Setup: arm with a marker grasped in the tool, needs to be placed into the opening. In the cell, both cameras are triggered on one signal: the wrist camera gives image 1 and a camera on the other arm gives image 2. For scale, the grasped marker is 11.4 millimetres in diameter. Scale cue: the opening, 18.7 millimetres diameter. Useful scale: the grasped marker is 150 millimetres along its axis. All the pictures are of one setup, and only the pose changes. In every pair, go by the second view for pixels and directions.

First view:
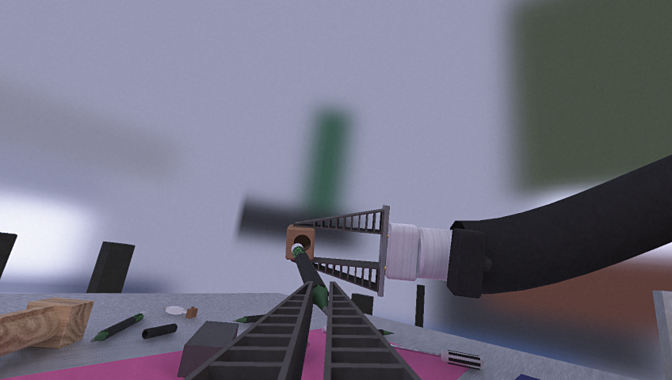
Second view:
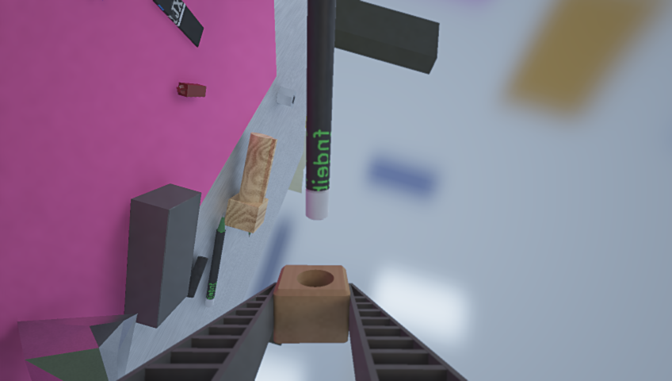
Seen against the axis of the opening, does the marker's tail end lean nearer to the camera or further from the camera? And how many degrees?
9° nearer

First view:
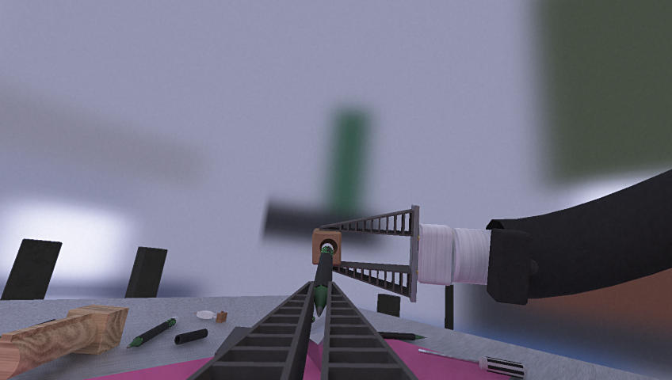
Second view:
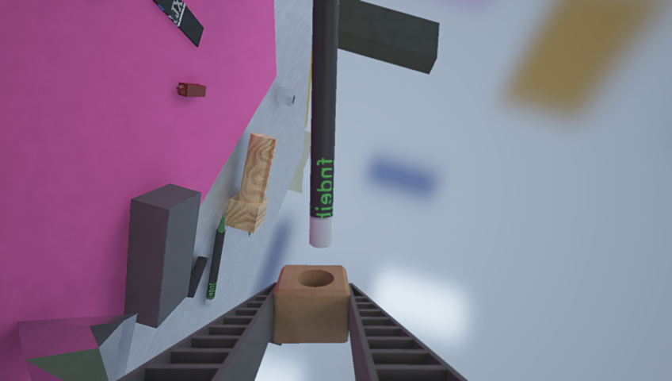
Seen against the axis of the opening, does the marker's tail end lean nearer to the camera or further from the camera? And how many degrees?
0°

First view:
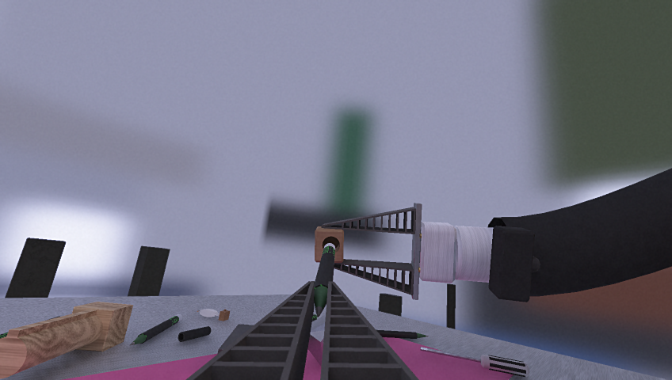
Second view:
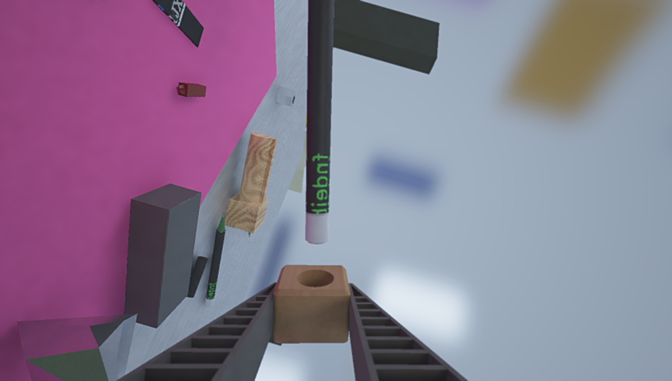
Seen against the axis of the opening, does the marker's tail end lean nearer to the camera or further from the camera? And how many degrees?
1° further

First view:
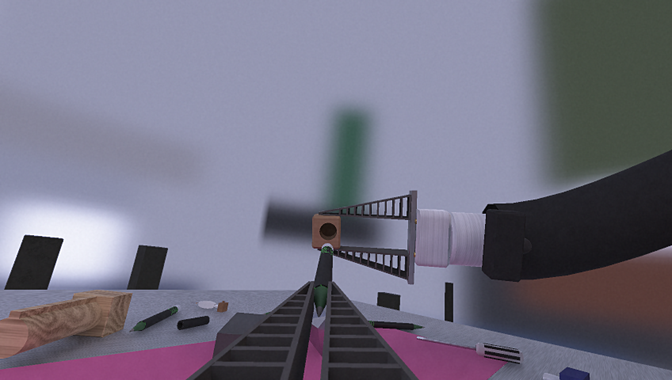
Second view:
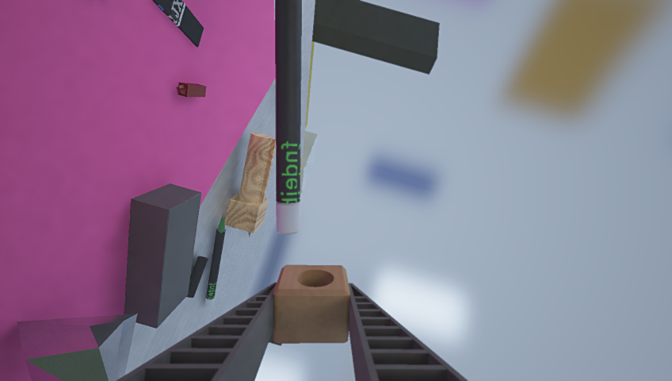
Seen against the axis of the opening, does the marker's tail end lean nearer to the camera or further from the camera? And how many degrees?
0°

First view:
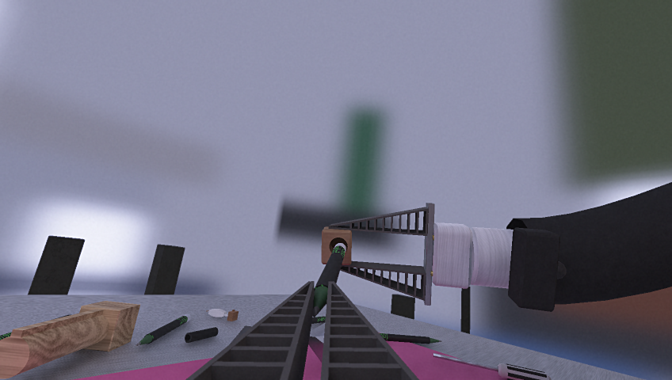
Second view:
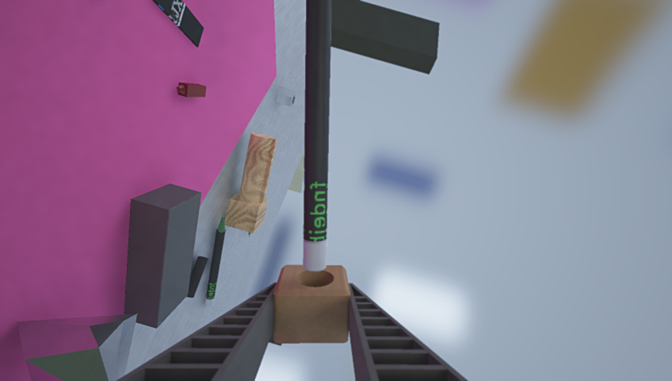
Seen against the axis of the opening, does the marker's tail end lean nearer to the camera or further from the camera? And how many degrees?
3° further

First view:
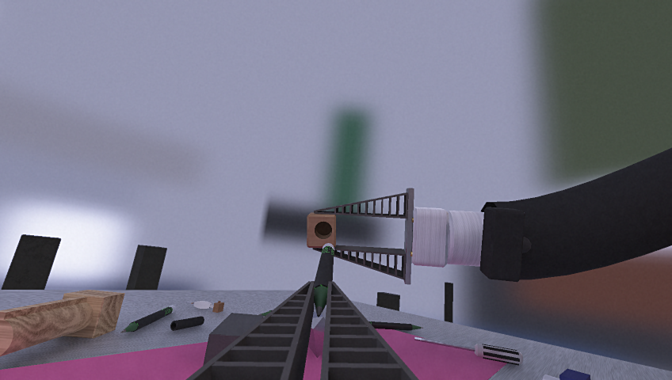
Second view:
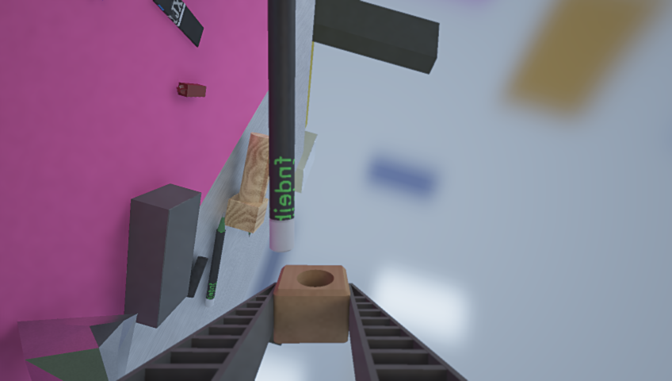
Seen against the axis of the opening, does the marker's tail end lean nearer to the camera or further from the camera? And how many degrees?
0°
